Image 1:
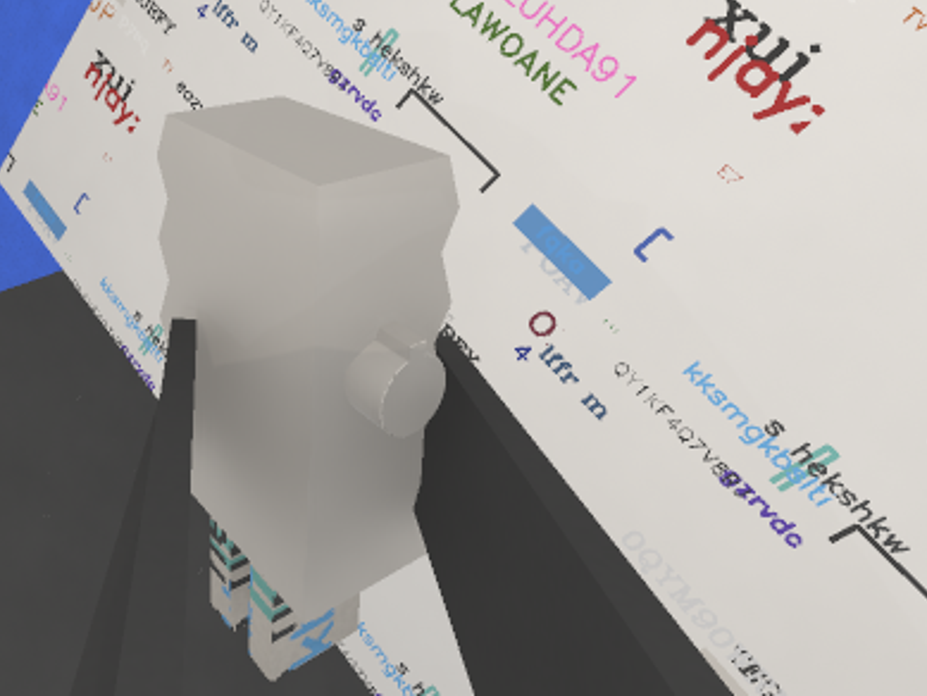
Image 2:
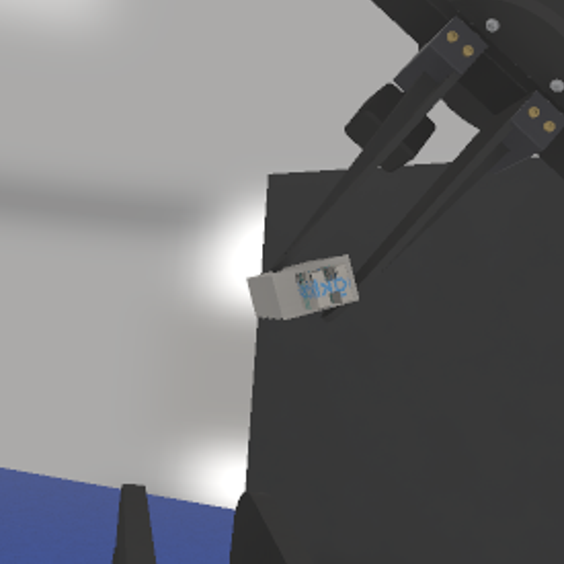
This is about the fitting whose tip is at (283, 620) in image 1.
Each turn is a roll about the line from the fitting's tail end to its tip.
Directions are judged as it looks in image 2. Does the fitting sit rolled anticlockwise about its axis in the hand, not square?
no

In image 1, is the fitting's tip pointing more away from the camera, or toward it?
away

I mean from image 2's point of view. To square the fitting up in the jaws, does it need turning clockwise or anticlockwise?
anticlockwise

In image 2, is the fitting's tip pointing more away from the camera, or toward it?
toward
